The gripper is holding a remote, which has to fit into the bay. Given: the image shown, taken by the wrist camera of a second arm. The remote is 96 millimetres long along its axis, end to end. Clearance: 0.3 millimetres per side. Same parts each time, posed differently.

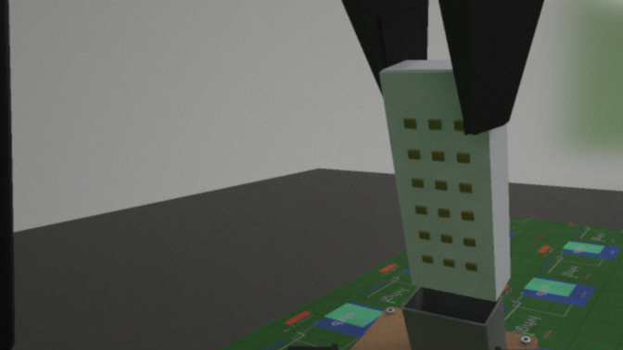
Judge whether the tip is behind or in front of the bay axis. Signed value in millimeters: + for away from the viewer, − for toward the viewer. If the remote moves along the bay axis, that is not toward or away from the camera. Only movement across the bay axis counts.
-1

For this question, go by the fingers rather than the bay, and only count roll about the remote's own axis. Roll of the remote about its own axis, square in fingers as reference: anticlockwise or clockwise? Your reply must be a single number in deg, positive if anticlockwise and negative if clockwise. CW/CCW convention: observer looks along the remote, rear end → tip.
28

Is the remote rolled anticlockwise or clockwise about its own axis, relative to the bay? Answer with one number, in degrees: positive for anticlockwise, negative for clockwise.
1

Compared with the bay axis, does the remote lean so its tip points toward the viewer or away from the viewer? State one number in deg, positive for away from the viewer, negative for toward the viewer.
0

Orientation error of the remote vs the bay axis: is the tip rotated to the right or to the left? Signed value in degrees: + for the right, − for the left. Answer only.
-2
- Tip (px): (461, 282)

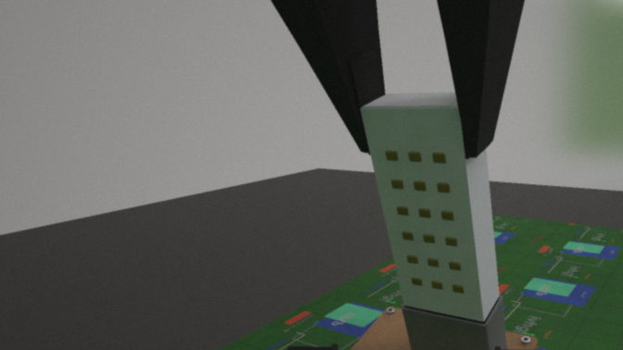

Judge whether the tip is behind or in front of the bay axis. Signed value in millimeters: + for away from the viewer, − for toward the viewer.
0

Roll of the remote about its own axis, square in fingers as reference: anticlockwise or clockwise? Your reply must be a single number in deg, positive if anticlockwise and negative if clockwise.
0

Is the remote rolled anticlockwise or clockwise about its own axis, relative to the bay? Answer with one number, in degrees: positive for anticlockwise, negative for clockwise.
0

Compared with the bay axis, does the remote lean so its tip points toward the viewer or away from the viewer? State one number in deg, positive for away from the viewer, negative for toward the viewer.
0

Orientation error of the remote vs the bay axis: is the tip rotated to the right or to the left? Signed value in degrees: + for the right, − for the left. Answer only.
0
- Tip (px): (451, 302)

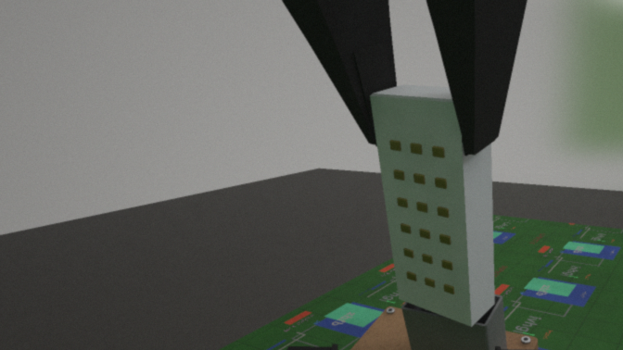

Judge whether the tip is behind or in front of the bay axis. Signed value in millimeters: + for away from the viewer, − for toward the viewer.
-3

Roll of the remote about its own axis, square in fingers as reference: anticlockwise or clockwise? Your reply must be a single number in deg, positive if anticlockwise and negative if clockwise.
0

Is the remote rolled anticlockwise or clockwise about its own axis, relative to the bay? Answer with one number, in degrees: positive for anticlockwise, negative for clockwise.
-10

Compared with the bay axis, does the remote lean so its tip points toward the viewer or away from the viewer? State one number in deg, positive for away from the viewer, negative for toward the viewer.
-2

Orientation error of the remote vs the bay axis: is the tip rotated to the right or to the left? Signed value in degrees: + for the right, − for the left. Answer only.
-4
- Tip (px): (446, 302)

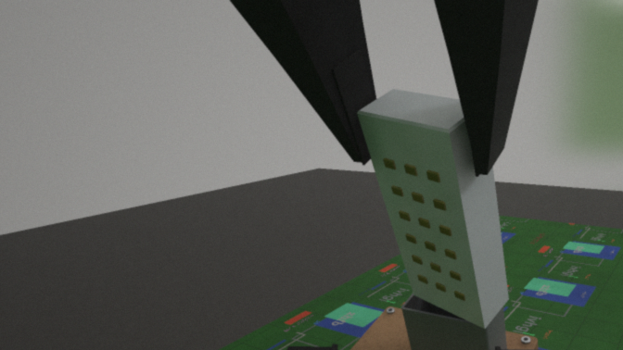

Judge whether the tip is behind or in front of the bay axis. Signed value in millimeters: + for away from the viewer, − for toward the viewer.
-3

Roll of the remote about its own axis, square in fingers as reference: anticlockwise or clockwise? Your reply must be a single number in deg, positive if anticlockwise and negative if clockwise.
-13

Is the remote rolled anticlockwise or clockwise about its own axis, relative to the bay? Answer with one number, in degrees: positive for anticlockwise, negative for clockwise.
-13

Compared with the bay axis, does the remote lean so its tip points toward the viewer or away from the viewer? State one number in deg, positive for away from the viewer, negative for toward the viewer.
10

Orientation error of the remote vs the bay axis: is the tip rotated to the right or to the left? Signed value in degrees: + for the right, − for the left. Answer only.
3
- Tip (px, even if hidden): (460, 298)

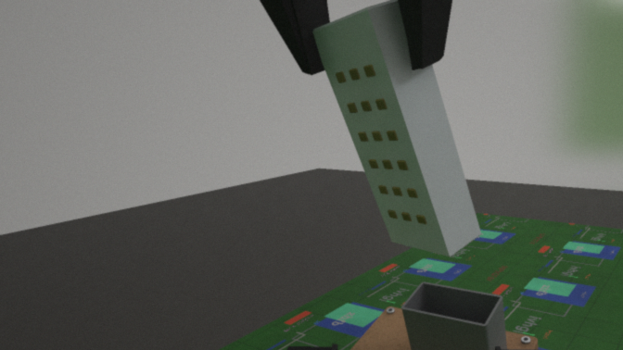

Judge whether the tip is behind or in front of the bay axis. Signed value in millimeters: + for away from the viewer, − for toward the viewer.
6

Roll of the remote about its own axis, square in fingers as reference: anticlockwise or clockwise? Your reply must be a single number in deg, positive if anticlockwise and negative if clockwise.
-20

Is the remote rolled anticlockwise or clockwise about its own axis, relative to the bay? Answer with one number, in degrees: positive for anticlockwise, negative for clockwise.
-20

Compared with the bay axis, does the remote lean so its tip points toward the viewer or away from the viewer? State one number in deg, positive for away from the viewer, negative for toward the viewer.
-5

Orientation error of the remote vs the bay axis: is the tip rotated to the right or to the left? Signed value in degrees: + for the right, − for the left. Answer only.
9
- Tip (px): (435, 239)

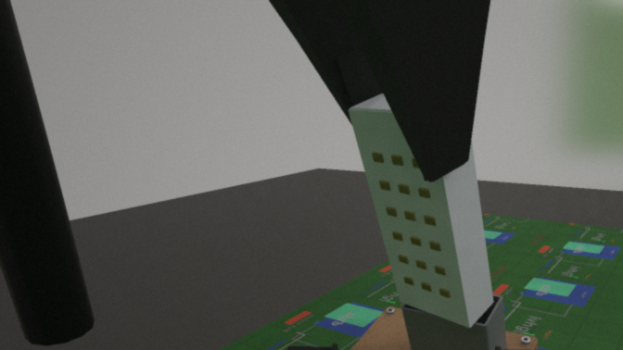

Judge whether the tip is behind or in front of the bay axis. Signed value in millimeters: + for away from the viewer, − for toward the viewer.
-1

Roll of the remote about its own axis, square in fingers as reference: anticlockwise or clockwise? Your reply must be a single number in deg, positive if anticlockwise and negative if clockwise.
19

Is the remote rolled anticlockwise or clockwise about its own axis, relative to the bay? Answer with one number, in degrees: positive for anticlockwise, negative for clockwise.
-11

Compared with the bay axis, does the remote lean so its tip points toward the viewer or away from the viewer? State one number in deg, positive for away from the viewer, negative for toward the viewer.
1

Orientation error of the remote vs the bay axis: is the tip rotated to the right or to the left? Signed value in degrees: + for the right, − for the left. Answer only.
2
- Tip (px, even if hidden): (446, 303)
